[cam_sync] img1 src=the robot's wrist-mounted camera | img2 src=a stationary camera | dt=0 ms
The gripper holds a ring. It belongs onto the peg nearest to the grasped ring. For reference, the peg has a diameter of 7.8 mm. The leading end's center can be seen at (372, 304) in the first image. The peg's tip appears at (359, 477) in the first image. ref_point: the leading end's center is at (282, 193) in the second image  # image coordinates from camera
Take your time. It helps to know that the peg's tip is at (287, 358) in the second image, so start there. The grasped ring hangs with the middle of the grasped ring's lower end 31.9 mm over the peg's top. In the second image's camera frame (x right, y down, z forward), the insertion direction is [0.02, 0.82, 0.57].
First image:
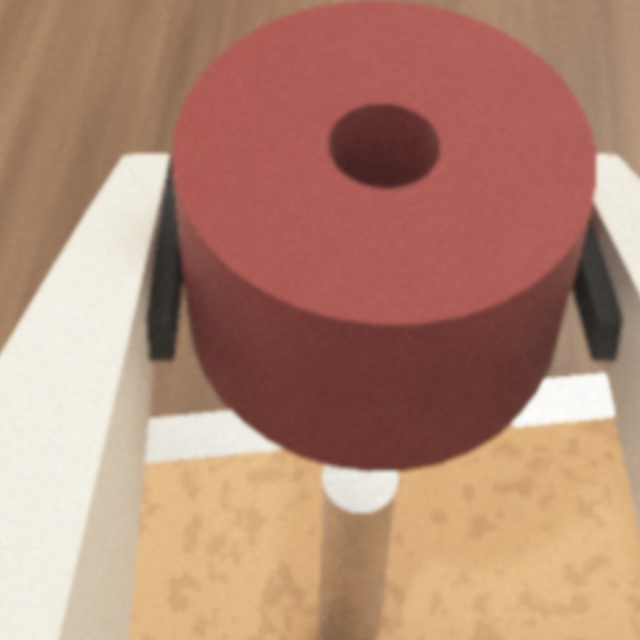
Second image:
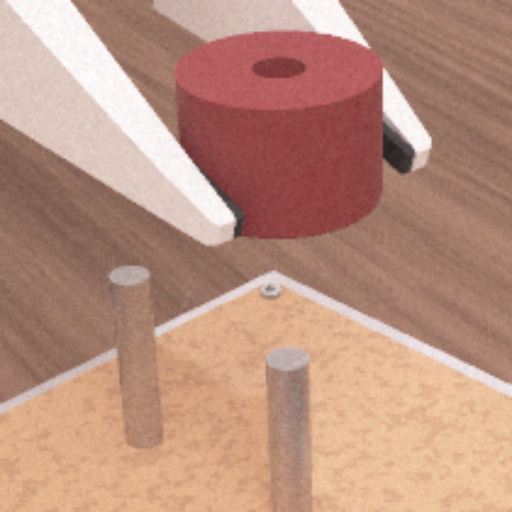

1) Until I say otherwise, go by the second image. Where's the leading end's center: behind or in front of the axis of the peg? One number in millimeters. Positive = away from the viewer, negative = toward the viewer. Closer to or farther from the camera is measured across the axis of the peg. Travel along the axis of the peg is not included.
0

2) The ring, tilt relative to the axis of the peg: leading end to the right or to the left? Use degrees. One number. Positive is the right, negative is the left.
0
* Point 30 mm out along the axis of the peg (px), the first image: (371, 316)
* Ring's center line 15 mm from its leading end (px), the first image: (380, 198)
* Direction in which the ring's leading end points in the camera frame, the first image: [0.00, 0.69, 0.73]
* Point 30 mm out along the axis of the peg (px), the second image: (282, 204)
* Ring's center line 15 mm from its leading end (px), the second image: (280, 107)
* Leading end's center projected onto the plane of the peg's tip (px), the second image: (287, 358)
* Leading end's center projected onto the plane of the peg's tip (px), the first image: (359, 477)
